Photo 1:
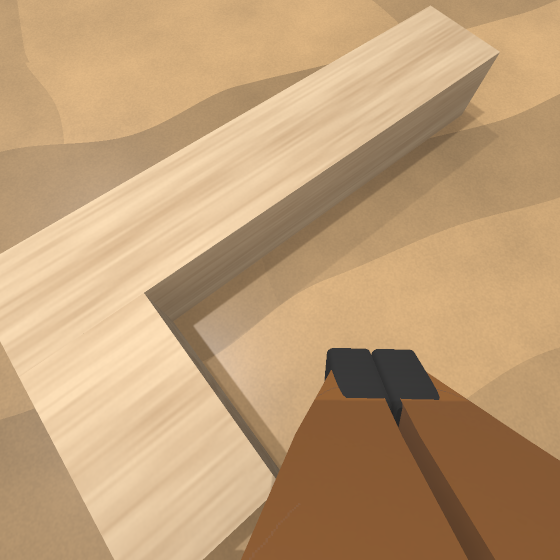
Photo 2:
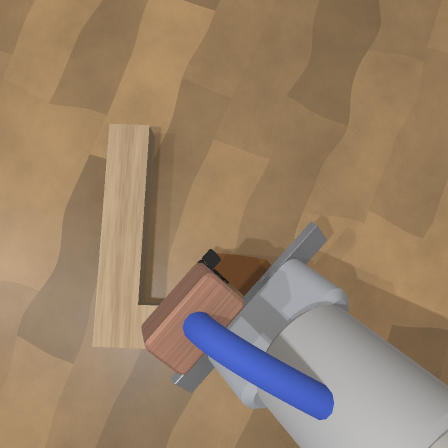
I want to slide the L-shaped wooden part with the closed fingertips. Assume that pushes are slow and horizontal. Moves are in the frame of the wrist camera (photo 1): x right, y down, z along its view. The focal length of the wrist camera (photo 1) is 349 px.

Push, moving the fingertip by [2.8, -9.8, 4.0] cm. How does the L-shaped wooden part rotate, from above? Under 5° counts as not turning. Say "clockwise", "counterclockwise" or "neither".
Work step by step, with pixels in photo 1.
The push goes from [366, 382] to [415, 75].
In photo 1, it goes mostly up.
The center of mass is at [254, 222].
The push's line passes right of the center of mass.
Pushing up, right of the center of mass, turns it counterclockwise.
Answer: counterclockwise

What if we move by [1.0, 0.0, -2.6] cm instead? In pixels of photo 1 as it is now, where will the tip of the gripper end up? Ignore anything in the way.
[466, 428]

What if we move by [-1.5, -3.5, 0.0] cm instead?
[304, 236]

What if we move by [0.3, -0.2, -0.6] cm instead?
[387, 382]
